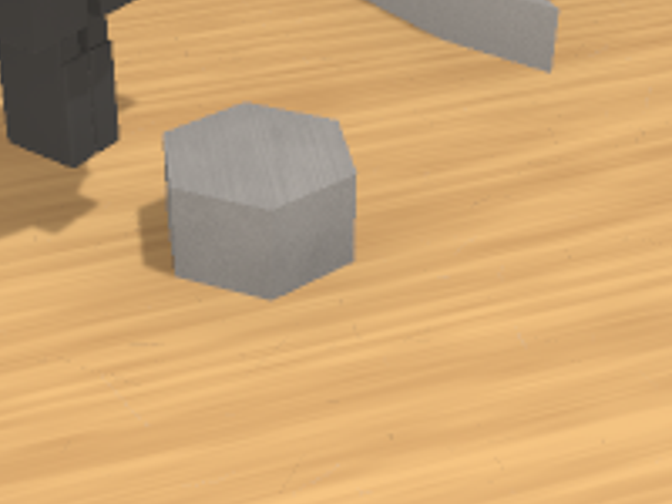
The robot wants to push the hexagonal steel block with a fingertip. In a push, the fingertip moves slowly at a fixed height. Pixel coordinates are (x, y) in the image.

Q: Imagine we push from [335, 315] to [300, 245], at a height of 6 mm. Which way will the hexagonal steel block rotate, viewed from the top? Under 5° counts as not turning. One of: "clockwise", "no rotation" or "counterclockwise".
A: counterclockwise
